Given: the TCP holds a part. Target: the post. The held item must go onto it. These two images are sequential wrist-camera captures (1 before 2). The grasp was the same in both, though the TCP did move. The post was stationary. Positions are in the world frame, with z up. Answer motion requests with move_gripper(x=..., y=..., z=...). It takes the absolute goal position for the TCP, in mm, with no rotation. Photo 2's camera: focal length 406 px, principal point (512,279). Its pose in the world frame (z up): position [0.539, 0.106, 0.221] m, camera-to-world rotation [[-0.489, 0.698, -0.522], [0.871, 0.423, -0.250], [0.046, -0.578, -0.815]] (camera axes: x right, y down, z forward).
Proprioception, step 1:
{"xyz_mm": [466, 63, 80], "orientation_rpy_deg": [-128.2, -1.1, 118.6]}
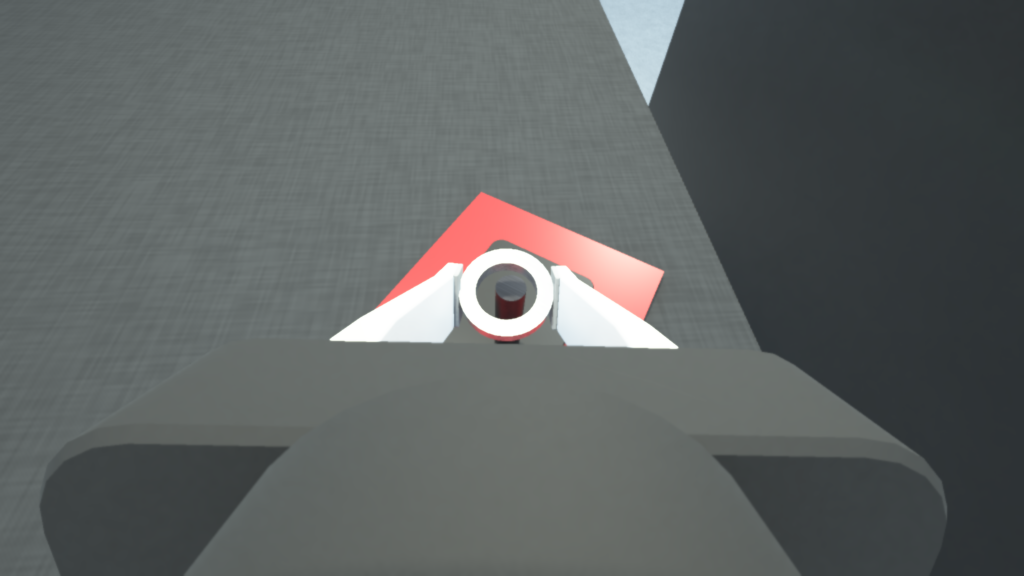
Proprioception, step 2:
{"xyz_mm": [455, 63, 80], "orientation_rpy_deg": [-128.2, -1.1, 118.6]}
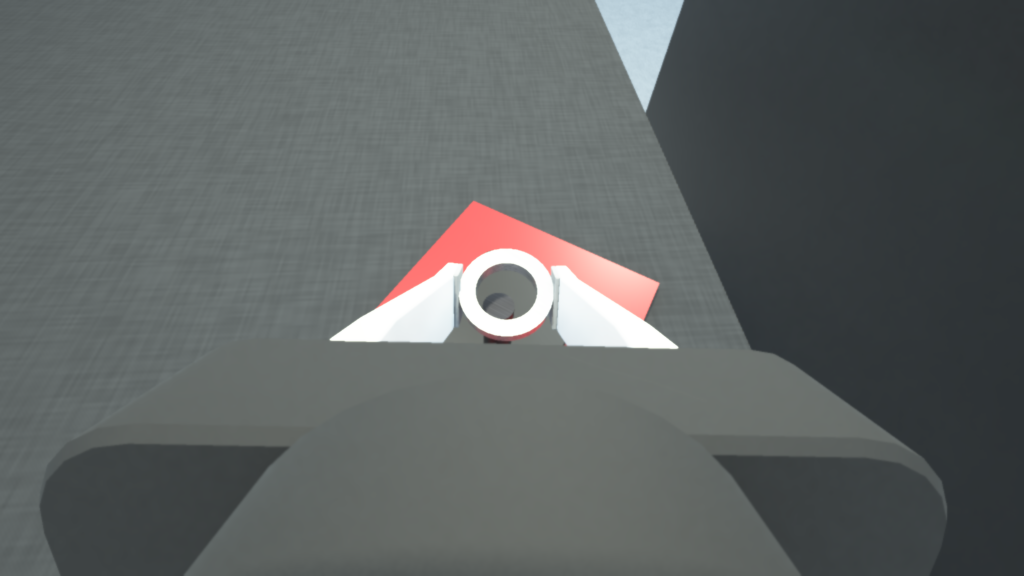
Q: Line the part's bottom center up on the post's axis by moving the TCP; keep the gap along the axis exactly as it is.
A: move_gripper(x=454, y=59, z=80)
